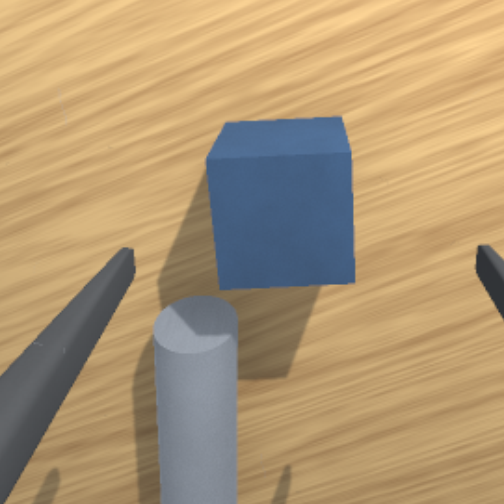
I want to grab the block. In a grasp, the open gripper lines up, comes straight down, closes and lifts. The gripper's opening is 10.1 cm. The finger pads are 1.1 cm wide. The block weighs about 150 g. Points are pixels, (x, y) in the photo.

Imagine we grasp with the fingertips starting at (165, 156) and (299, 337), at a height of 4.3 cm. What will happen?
It slips out as the fingers close.
